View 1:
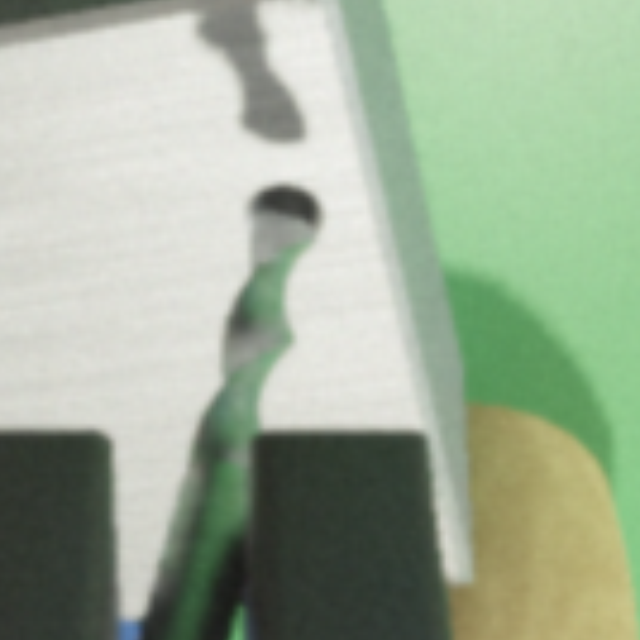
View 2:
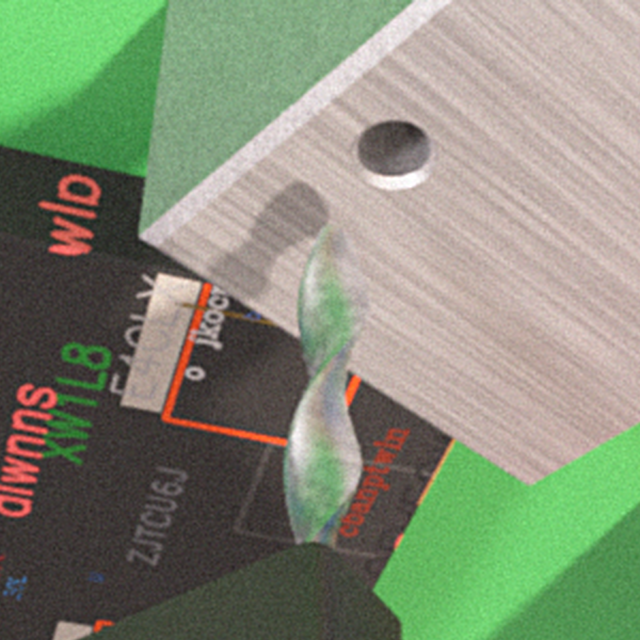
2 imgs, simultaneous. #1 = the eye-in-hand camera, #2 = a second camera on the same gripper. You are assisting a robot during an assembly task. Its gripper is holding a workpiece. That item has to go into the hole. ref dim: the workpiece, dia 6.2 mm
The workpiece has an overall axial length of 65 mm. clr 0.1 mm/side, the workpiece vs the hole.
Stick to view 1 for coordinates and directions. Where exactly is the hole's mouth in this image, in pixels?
(284, 215)

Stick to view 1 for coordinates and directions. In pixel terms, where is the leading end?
(285, 229)

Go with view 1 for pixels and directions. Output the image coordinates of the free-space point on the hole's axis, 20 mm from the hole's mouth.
(275, 359)

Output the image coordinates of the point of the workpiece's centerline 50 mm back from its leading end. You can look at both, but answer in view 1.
(187, 627)

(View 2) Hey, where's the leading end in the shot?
(339, 246)

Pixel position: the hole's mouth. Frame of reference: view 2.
(393, 154)

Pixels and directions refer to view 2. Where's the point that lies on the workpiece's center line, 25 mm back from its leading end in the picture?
(320, 502)

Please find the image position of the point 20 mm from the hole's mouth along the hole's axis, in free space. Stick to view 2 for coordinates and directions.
(393, 323)

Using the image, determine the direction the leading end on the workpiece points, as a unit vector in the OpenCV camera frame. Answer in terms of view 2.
[0.07, -0.88, 0.48]

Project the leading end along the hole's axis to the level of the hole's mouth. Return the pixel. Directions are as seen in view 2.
(341, 176)

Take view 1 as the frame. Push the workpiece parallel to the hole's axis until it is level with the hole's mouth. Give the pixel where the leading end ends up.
(289, 170)

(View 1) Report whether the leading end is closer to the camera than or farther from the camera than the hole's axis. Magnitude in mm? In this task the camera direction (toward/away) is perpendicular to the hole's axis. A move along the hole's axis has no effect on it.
Closer, 5.3 mm

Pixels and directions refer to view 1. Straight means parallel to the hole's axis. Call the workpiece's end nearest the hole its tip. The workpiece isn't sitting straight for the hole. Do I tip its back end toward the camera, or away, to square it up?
Away

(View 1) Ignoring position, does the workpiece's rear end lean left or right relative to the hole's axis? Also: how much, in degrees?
Left, 6 degrees

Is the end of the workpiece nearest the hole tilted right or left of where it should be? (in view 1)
right
